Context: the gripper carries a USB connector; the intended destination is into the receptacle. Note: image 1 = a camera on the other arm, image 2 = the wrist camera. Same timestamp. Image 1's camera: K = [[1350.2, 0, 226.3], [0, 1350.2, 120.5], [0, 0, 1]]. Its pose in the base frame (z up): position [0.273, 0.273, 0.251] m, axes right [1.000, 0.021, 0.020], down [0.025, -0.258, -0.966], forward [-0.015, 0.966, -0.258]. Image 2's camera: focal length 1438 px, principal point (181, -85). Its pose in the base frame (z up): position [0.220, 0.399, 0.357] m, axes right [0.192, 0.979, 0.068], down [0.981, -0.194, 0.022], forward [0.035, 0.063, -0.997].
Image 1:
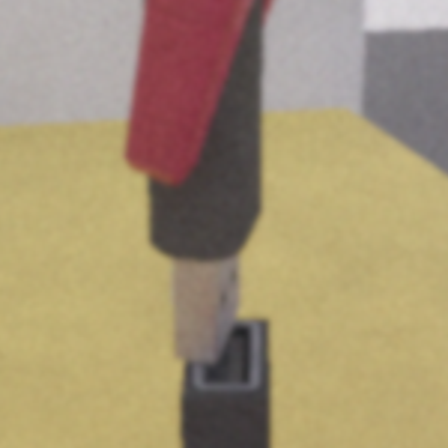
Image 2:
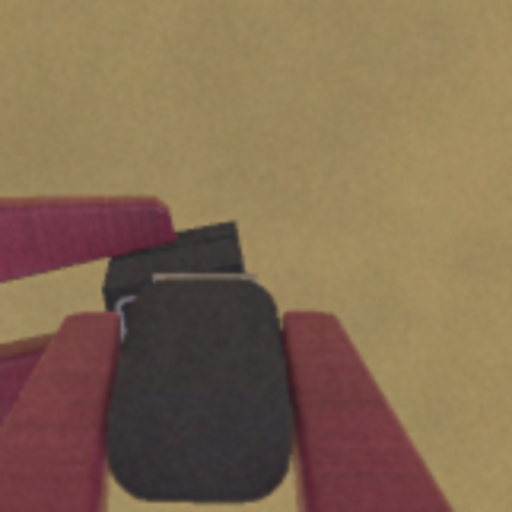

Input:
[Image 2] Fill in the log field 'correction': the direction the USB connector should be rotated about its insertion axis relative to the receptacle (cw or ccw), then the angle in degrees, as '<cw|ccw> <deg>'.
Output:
ccw 11
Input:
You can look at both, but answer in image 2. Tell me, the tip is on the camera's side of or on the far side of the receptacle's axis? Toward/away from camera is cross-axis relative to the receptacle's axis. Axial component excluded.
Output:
Camera's side
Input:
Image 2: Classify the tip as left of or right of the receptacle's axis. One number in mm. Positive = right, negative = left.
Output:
3.1
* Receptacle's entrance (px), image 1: (227, 353)
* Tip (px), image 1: (207, 333)
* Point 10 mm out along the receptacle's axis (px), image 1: (227, 264)
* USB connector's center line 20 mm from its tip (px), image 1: (206, 155)
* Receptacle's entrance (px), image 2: (178, 314)
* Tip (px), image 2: (205, 291)
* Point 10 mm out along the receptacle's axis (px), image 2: (177, 342)
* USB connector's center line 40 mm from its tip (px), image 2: (199, 421)
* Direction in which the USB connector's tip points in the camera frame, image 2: [0.03, -0.02, 1.00]
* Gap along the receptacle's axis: 0.3 mm
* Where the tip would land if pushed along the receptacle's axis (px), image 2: (205, 291)
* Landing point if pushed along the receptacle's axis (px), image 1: (207, 336)
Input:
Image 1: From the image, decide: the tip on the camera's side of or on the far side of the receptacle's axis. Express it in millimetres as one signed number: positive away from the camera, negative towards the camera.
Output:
3.7
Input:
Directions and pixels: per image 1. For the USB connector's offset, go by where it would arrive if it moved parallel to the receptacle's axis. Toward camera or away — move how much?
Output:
3.7 mm toward the camera.
